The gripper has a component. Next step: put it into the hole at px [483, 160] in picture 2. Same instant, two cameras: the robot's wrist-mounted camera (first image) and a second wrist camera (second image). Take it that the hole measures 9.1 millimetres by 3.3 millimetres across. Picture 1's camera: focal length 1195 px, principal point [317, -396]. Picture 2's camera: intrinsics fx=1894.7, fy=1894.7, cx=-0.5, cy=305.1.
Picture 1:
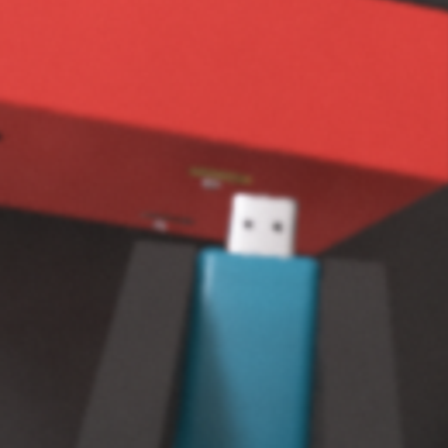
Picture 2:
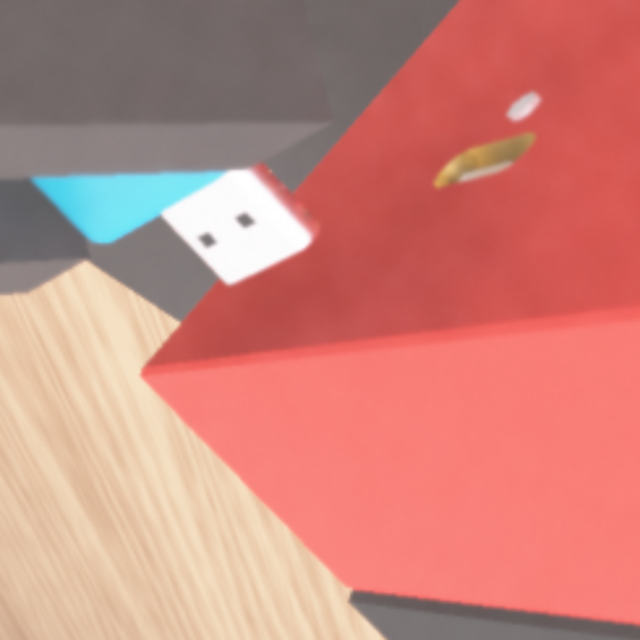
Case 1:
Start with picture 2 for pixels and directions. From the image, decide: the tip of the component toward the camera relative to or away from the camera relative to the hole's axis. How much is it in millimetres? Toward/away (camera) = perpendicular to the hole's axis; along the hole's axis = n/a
toward, 3.2 mm
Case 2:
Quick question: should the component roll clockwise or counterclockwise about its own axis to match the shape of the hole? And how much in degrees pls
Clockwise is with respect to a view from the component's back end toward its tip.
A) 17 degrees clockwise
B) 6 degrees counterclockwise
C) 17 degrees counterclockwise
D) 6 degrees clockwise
A
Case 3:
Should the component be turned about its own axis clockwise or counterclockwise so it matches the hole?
clockwise
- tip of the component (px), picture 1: [265, 198]
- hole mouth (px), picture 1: [219, 175]
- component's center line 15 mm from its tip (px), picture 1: [252, 336]
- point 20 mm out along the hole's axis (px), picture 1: [200, 346]
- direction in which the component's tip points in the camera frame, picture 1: [0.07, -0.77, 0.64]
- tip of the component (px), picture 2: [274, 256]
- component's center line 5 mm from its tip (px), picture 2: [216, 195]
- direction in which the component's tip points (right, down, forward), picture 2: [0.69, 0.70, 0.18]
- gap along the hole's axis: 5.0 mm
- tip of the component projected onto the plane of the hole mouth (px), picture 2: [331, 317]
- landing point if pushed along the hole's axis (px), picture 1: [268, 156]
